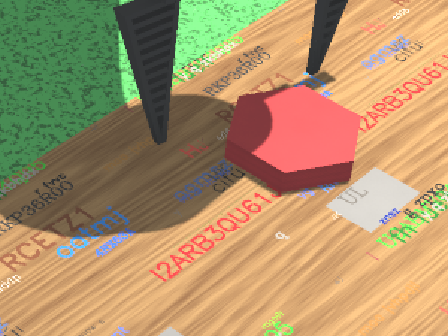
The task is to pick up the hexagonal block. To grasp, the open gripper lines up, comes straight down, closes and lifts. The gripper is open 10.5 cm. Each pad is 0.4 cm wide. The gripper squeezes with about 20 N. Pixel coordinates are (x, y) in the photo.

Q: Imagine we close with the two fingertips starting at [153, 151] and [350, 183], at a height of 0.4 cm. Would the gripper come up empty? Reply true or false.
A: true
